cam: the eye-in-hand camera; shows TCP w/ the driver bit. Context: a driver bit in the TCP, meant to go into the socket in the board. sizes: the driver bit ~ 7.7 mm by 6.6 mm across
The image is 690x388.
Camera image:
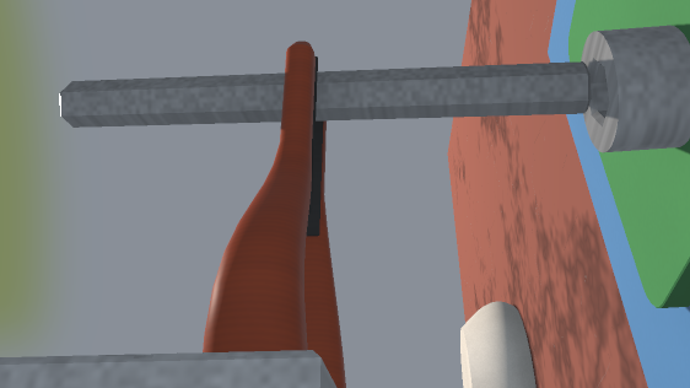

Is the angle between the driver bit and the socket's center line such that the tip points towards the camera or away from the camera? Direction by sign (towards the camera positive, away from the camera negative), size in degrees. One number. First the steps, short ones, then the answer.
Tip at [586, 87]
50 mm back along its center line: [258, 98]
If it were straight, that would be at [251, 112]
The difference has a component of 6.5 px away from the camera
At about 1.31 px/mm, that's 6.5 / 1.31 = 5.0 mm
Its rear end leans asin(5.0 / 50) = 6° that way, so its tip points towards the camera
Answer: 6
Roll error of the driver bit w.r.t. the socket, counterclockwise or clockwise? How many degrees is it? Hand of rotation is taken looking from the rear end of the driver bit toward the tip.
Clockwise, 12°
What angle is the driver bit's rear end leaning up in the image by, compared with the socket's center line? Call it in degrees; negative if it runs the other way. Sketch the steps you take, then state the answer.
Tip at [586, 87]
50 mm back along its center line: [258, 98]
If it were straight, that would be at [251, 112]
The difference has a component of 14.0 px up in the image
At about 6.47 px/mm, that's 14.0 / 6.47 = 2.2 mm
Its rear end leans asin(2.2 / 50) = 3° that way, so its tip points down in the image
Answer: 3
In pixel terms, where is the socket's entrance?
[597, 92]
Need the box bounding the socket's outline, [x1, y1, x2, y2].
[589, 64, 606, 119]
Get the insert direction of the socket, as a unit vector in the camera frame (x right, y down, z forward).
[1.00, -0.07, -0.05]
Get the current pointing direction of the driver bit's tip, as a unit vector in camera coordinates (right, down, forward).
[0.99, -0.03, -0.15]
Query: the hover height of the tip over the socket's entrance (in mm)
0.5 mm
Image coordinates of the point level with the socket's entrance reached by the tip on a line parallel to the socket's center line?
[590, 87]
